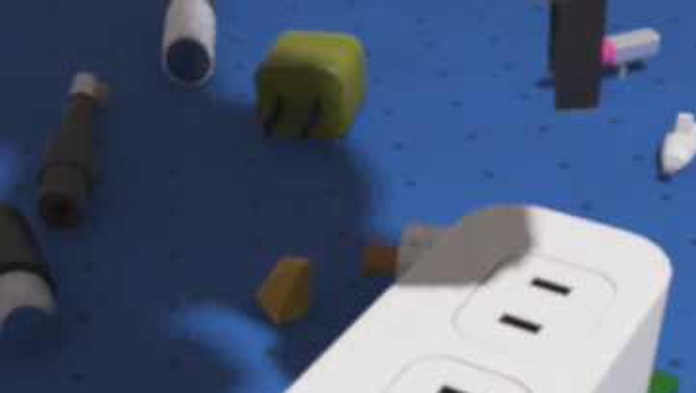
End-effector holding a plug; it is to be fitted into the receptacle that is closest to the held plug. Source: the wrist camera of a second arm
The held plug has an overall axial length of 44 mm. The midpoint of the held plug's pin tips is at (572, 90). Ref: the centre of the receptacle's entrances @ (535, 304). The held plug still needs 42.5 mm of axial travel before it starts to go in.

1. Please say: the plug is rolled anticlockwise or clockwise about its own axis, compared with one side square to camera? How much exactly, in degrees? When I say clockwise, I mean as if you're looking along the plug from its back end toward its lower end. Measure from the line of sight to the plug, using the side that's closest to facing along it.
anticlockwise, 6.7°

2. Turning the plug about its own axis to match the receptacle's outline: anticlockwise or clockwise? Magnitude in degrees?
clockwise, 29.4°

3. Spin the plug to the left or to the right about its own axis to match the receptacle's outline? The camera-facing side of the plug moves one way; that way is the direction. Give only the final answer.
left

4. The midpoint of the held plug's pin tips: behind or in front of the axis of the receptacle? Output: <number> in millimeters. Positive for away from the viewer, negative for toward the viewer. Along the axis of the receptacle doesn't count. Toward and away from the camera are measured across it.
-4

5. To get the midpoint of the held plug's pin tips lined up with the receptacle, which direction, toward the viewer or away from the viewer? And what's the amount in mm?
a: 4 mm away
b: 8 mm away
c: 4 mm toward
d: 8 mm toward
a

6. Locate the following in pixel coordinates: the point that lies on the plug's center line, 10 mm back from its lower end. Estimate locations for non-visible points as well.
(575, 21)

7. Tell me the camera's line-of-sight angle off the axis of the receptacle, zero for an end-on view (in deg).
53.2°

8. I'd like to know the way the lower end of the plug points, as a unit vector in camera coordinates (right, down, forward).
[0.07, 0.71, 0.70]

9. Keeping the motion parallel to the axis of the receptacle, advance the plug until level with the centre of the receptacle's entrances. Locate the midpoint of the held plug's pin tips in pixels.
(549, 319)

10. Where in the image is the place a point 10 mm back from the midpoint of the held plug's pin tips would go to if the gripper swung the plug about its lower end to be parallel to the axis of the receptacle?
(578, 22)
